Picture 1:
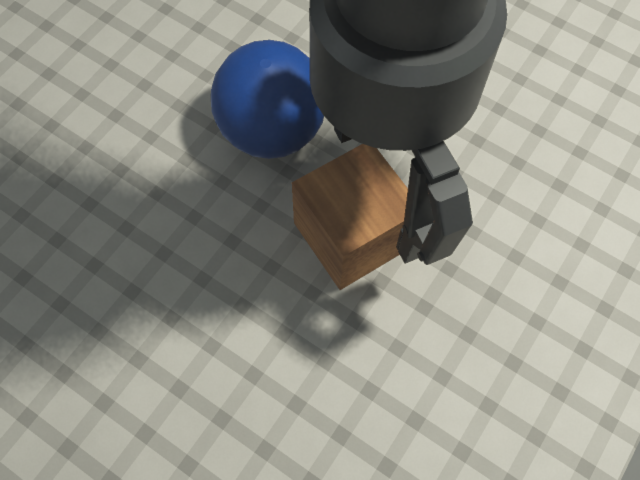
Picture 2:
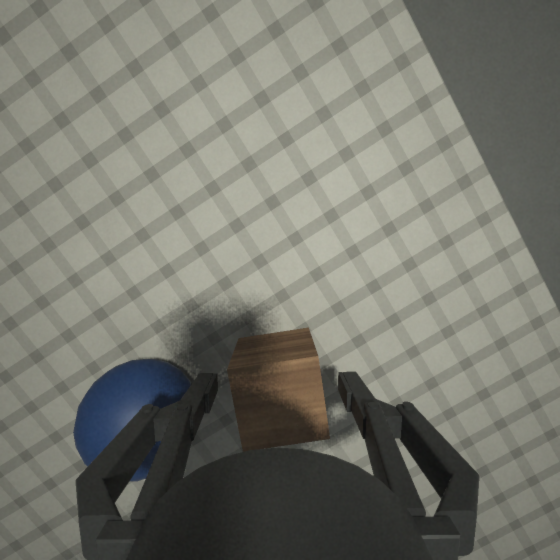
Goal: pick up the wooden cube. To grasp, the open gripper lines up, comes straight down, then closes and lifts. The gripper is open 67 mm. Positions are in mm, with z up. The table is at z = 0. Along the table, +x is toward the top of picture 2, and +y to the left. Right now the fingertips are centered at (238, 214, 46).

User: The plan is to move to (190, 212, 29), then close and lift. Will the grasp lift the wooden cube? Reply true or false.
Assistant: false

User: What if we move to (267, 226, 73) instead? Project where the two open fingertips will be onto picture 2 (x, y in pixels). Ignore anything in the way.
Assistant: (177, 351) and (325, 350)

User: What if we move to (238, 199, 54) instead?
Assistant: (243, 389) and (369, 388)

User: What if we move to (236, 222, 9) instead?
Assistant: (215, 359) and (314, 358)

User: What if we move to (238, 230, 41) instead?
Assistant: (190, 378) and (307, 377)

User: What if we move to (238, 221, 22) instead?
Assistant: (213, 364) and (319, 363)
